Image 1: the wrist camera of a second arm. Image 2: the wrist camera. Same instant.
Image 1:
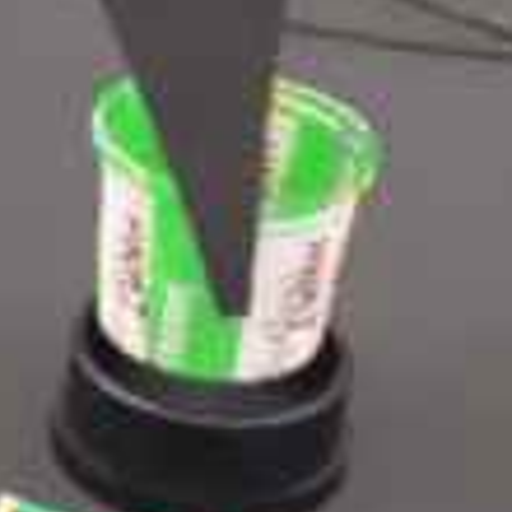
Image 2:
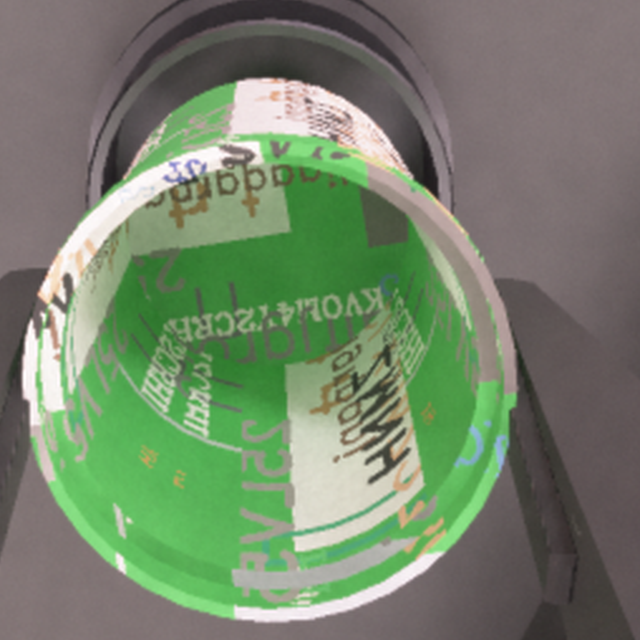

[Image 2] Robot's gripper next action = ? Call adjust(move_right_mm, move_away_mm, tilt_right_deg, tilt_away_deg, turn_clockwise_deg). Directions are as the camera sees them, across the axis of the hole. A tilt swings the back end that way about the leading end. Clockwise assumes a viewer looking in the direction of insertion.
adjust(0.2, -0.8, 0, 0, 0)
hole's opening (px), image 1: (213, 342)
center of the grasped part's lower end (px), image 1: (210, 318)
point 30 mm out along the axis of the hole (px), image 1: (239, 156)
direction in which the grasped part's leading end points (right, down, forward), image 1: [-0.14, 0.81, 0.57]
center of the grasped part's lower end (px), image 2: (267, 225)
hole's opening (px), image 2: (269, 203)
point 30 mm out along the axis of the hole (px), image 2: (268, 349)
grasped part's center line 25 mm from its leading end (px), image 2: (268, 351)
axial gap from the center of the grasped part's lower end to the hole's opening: 3.9 mm
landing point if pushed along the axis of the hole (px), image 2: (267, 210)
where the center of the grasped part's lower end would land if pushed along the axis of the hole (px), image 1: (207, 341)
